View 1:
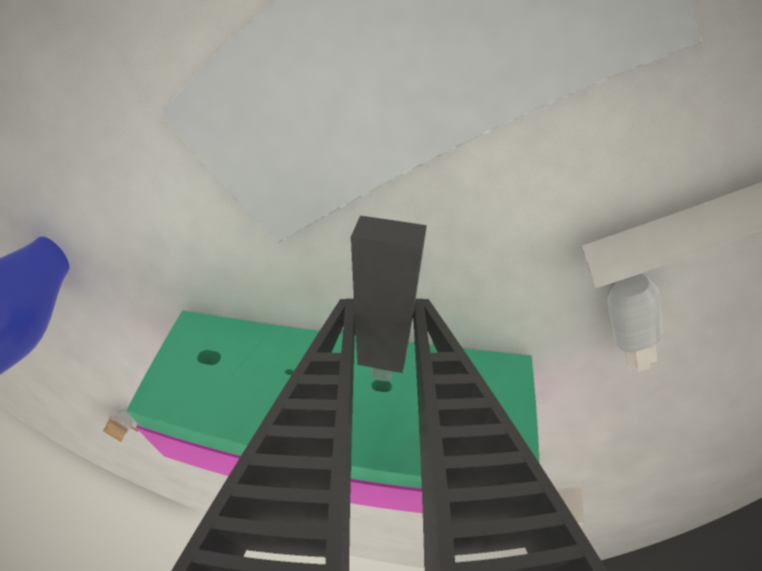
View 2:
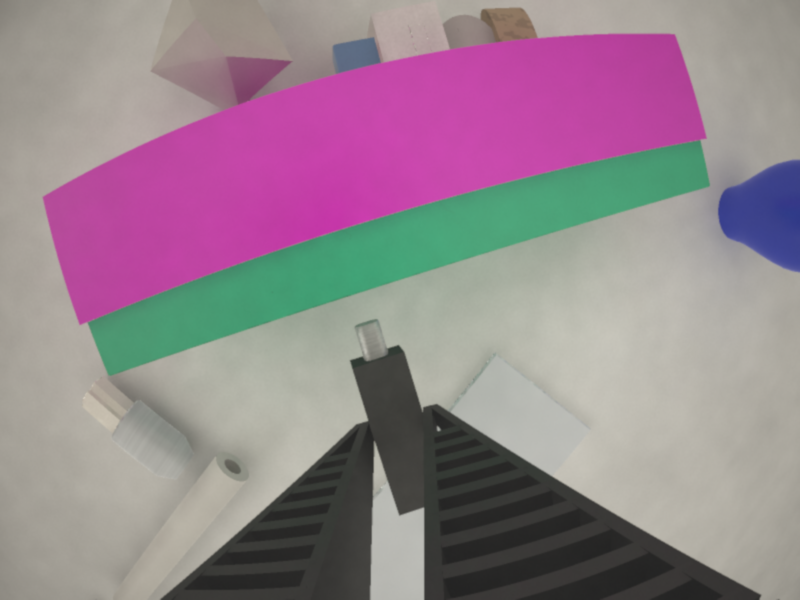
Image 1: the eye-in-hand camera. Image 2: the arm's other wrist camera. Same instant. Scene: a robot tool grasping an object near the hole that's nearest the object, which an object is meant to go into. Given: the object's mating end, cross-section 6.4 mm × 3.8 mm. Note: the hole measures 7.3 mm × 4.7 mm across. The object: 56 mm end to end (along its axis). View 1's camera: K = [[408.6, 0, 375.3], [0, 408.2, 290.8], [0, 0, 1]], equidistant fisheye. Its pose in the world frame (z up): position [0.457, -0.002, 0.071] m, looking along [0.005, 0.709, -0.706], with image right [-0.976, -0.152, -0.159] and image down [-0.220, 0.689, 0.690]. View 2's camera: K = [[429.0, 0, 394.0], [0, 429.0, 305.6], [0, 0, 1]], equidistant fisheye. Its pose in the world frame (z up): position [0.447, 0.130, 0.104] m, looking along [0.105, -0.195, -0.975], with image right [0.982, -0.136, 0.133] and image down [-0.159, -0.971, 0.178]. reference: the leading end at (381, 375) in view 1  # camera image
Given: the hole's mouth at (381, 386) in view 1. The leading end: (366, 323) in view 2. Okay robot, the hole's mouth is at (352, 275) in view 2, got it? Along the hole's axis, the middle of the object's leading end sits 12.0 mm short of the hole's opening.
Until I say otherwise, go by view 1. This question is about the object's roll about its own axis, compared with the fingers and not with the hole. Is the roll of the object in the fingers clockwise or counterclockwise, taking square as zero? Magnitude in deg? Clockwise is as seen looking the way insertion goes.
clockwise, 12.2°

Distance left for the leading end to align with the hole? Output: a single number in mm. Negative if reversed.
-0.2

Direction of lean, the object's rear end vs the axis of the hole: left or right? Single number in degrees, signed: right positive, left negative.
1.3

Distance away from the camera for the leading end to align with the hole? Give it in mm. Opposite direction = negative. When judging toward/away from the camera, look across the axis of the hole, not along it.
3.7
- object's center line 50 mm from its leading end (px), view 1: (388, 252)
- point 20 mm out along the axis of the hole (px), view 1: (382, 351)
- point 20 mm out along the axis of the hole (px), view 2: (375, 348)
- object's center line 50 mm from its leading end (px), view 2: (416, 484)
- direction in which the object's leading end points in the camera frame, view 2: [-0.26, -0.94, -0.20]
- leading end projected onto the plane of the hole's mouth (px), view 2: (351, 277)
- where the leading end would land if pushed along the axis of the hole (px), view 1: (381, 395)

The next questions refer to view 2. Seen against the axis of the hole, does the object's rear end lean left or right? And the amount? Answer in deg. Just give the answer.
left, 1.3°
